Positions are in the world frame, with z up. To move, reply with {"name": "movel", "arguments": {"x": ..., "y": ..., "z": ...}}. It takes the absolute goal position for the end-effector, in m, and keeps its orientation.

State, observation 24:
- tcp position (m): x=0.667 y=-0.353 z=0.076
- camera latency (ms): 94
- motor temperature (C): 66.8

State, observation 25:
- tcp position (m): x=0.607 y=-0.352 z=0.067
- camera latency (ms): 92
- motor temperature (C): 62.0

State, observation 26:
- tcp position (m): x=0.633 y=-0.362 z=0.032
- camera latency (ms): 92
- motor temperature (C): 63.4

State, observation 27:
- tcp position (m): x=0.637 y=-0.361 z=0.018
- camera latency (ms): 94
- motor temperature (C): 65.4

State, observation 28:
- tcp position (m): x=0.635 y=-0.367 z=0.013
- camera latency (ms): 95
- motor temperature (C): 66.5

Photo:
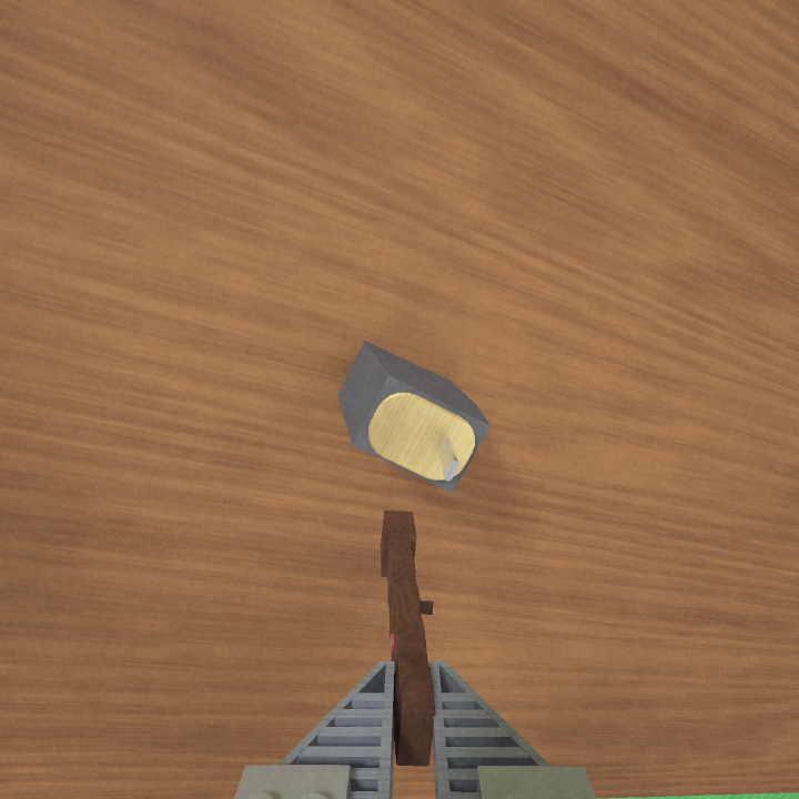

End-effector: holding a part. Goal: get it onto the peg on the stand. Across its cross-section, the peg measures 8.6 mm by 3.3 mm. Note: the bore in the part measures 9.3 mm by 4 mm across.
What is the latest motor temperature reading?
66.5 C

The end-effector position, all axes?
x=0.635 y=-0.367 z=0.013

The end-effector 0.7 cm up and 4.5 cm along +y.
{"name": "movel", "arguments": {"x": 0.635, "y": -0.322, "z": 0.020}}
